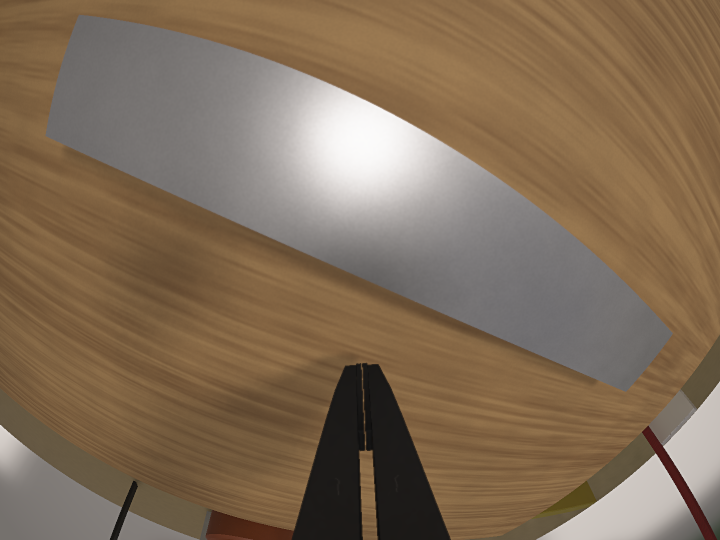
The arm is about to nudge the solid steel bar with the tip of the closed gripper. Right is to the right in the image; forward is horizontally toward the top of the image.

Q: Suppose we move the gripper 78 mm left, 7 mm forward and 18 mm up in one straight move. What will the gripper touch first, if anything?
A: Nothing

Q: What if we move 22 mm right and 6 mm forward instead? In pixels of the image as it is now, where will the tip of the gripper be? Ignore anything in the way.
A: (426, 359)

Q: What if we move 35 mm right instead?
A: (458, 368)

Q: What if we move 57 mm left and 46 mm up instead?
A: (160, 474)
